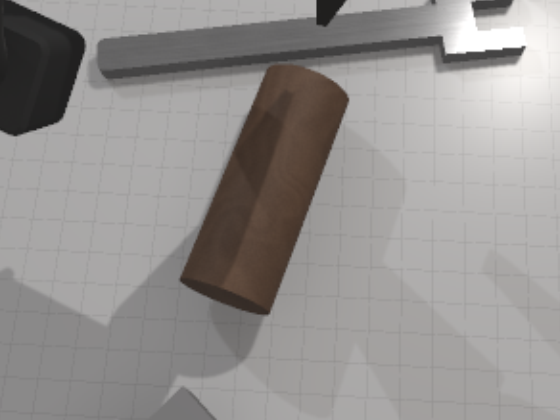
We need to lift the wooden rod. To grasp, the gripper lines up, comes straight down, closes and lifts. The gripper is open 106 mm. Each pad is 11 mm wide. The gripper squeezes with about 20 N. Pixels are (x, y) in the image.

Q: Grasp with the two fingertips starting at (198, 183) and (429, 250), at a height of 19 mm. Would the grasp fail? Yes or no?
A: No
